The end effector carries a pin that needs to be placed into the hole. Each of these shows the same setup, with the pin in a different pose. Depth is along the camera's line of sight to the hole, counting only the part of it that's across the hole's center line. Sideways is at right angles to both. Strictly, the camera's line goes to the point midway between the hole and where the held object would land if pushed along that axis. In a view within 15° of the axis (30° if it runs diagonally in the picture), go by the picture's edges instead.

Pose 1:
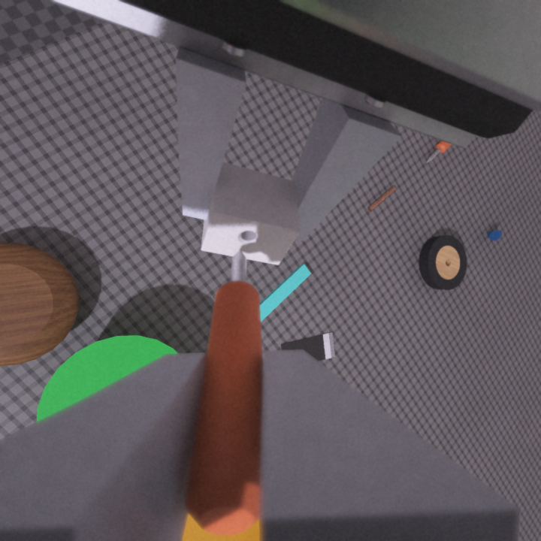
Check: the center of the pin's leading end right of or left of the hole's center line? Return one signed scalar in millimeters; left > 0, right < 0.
+2.6
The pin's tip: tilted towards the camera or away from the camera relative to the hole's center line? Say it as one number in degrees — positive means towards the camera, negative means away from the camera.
-26
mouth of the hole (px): (248, 237)

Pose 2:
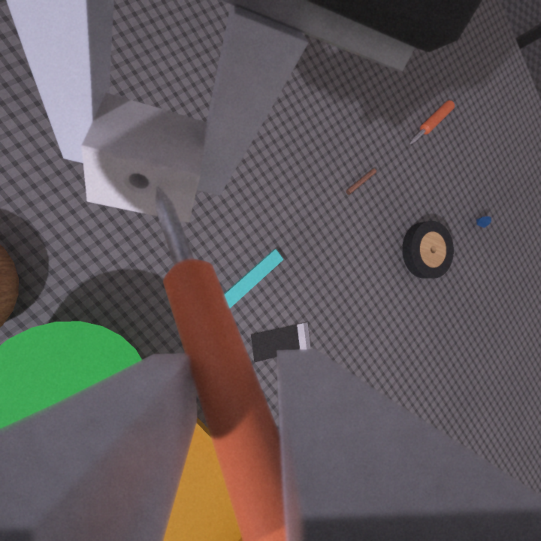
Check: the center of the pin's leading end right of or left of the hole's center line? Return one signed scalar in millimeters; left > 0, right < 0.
-4.5
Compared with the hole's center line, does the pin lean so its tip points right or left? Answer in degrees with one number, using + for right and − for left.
-22
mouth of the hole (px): (138, 183)

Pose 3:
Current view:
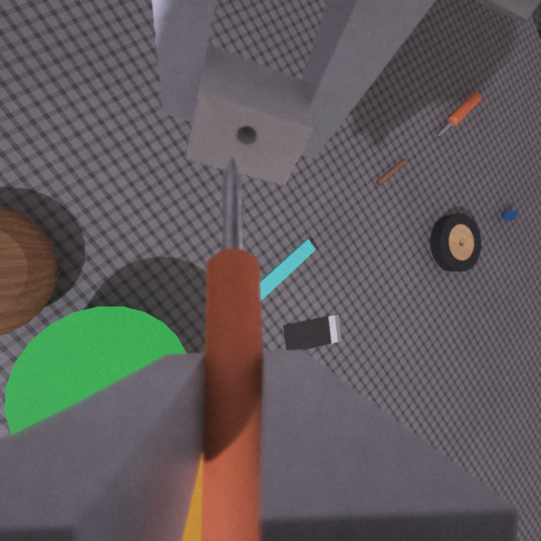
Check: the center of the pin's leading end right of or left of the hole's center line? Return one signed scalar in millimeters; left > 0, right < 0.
+3.1
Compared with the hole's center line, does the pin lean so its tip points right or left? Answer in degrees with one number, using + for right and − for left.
-3
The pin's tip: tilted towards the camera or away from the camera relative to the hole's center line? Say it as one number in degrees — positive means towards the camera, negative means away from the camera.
+14
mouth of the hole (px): (246, 137)

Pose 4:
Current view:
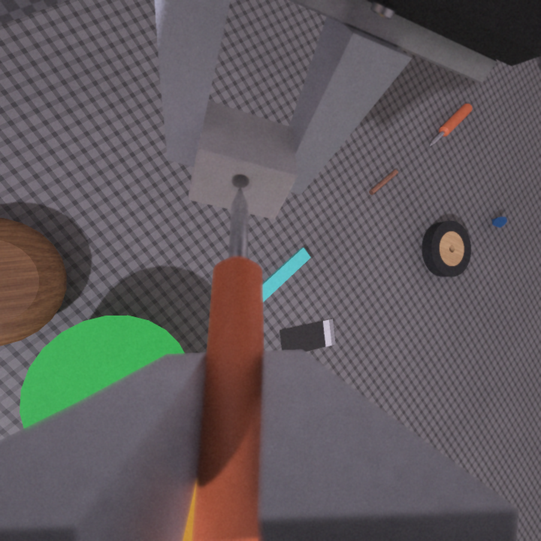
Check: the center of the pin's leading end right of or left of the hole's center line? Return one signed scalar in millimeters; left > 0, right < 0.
0.0
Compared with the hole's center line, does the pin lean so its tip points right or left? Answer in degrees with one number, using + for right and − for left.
0
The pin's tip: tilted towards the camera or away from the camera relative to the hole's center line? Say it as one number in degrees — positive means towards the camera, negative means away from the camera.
0
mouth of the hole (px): (240, 183)

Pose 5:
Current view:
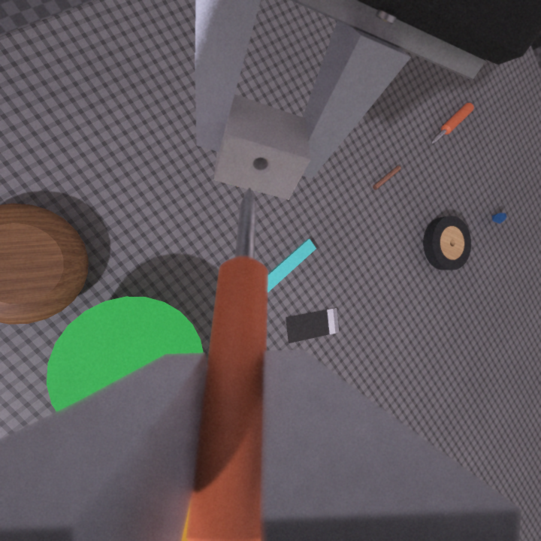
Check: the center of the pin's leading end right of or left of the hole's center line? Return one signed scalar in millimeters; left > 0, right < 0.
+3.0
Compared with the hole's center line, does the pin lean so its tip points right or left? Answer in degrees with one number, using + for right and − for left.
+2
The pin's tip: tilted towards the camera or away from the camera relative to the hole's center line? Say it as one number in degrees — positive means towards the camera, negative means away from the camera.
0
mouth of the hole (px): (260, 165)

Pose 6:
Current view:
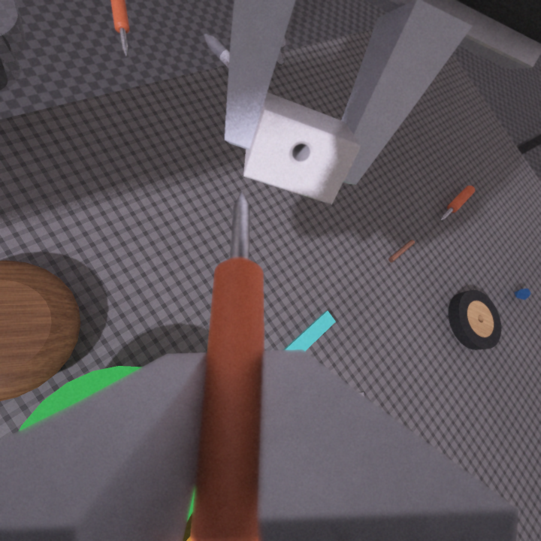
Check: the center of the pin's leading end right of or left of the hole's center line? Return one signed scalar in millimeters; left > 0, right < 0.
+16.0
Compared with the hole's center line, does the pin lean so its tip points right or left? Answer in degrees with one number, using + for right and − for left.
+1
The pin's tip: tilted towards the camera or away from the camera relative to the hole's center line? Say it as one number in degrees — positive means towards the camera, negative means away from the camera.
+16
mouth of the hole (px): (301, 153)

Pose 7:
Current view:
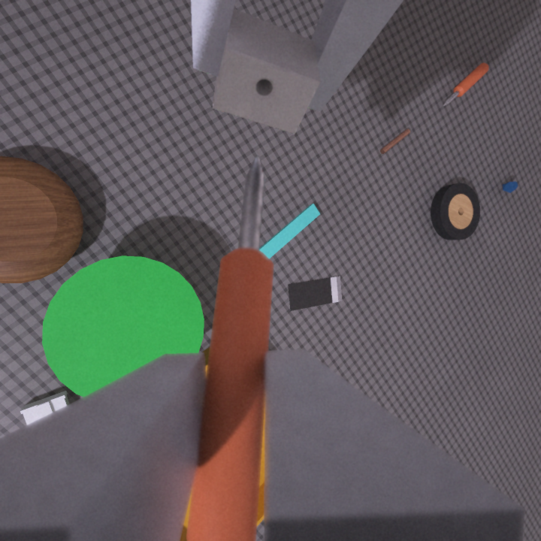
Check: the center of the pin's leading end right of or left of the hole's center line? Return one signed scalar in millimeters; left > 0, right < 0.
+1.5
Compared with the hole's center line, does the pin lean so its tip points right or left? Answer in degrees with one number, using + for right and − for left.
+4
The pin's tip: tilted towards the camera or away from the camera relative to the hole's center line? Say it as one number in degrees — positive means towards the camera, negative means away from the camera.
+11
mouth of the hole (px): (264, 89)

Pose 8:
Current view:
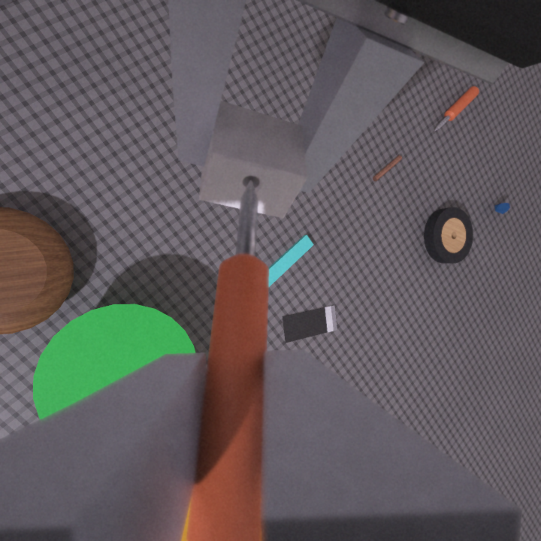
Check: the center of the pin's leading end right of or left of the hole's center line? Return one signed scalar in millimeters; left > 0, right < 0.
0.0
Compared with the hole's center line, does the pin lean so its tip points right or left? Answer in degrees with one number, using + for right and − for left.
+3
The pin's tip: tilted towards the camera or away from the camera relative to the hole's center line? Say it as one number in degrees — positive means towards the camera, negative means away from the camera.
0
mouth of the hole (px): (250, 184)
